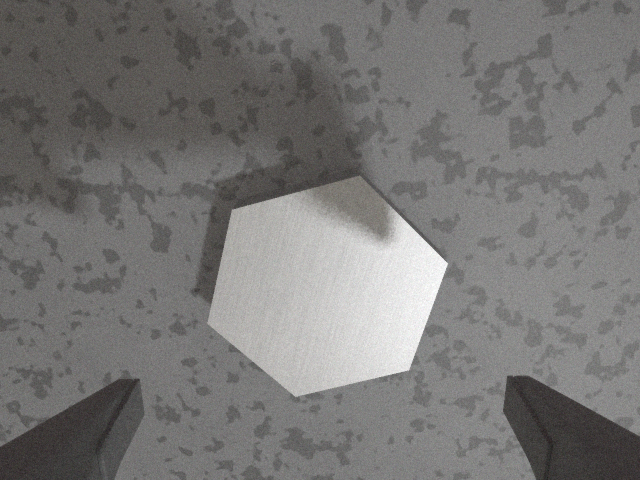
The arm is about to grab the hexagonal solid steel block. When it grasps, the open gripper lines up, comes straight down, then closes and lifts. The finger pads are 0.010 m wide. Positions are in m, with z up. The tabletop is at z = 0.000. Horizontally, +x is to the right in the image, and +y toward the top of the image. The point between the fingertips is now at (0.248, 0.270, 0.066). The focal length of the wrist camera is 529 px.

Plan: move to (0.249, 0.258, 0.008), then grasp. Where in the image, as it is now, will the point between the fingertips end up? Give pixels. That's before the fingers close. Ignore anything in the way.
(325, 326)

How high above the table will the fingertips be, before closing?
0.008 m

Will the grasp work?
Yes
